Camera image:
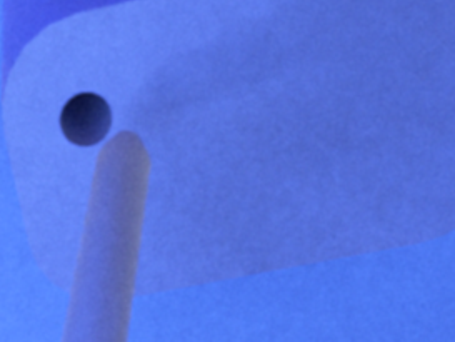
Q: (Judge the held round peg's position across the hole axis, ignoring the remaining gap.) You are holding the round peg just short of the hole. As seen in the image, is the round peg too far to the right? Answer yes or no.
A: Yes

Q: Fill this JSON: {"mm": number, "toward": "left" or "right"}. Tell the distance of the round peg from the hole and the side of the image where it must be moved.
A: {"mm": 3.9, "toward": "left"}

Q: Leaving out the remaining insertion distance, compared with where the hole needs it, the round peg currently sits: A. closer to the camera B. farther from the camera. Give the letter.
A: A

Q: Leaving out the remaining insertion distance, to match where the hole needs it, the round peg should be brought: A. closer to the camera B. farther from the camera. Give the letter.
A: B

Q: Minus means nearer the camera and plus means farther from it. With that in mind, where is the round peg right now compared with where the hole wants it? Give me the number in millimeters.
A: -0.7 mm

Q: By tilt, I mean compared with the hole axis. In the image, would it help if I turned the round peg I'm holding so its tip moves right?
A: No

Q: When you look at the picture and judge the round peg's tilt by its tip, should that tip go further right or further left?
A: The tip should go further left.

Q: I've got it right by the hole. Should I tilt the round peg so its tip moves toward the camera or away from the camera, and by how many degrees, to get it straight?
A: Tip away from the camera, 2°
